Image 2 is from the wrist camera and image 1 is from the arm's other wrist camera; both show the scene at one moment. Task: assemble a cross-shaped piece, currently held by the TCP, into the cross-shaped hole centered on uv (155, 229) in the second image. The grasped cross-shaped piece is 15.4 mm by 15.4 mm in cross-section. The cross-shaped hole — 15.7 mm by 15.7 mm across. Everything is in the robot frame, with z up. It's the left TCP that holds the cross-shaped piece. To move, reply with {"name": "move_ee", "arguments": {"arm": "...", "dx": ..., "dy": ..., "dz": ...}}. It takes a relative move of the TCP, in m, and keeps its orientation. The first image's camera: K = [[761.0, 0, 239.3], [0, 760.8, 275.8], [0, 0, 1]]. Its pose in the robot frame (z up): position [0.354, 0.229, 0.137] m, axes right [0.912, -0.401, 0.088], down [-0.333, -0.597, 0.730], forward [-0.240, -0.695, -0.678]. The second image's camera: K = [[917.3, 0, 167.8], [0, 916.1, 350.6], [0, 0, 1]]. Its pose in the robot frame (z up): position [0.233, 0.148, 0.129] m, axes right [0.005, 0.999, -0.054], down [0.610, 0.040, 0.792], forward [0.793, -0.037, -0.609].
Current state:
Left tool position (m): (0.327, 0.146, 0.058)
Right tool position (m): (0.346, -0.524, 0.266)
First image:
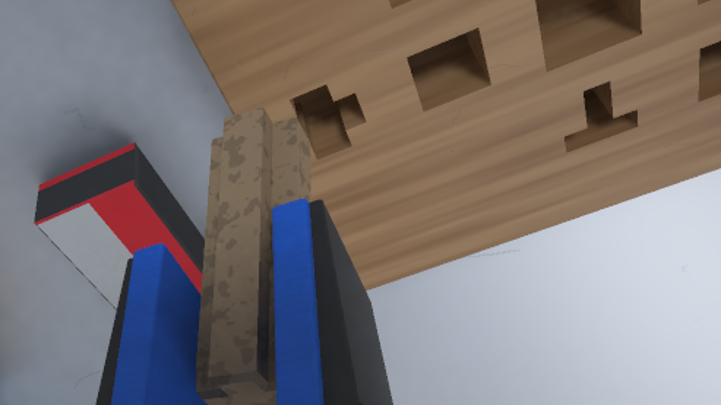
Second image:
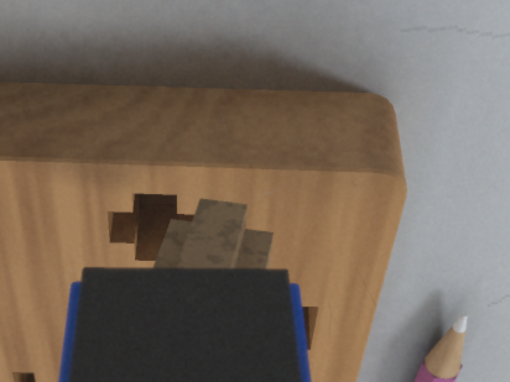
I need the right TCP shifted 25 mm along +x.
{"name": "move_ee", "arguments": {"arm": "right", "dx": 0.025, "dy": 0.000, "dz": 0.000}}
